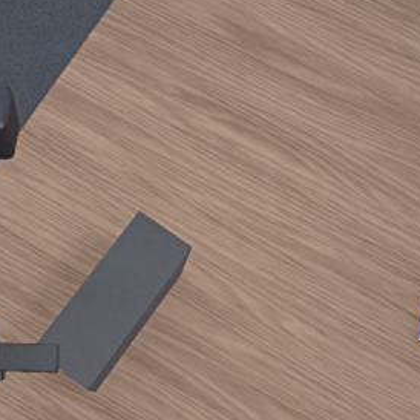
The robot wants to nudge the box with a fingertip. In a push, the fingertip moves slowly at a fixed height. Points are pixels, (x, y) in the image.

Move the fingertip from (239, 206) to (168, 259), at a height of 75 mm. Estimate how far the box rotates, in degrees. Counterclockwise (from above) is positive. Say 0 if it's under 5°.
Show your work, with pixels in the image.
In the image, it goes mostly left.
The center of mass is at (116, 307). Projected to the push's height, it's at (114, 298).
The push's line passes through the center of mass.
Pushing left, through the center of mass, slides it with almost no turn.
Answer: 0
